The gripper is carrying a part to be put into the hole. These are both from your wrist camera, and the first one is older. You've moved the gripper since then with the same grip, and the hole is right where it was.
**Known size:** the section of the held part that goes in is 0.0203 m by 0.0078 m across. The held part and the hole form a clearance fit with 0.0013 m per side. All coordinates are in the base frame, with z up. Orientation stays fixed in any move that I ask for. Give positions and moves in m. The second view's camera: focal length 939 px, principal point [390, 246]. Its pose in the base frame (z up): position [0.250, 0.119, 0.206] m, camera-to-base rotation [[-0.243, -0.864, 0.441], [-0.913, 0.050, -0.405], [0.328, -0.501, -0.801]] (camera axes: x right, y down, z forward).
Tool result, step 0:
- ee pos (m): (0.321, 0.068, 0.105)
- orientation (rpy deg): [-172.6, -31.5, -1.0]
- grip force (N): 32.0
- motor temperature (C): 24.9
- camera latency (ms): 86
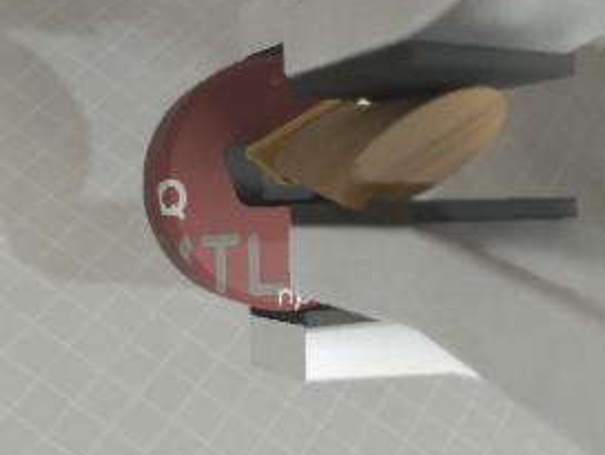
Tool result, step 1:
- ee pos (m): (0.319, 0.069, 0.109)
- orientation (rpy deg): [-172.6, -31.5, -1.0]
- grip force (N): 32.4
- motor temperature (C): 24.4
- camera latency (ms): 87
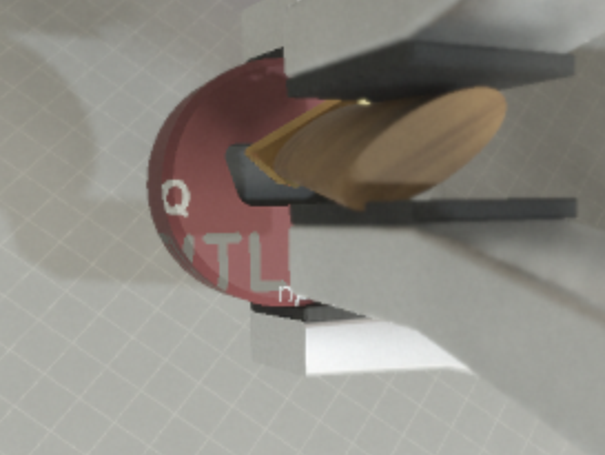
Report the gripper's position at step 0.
(0.321, 0.068, 0.105)
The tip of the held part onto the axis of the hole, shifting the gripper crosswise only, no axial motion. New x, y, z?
(0.314, 0.069, 0.106)
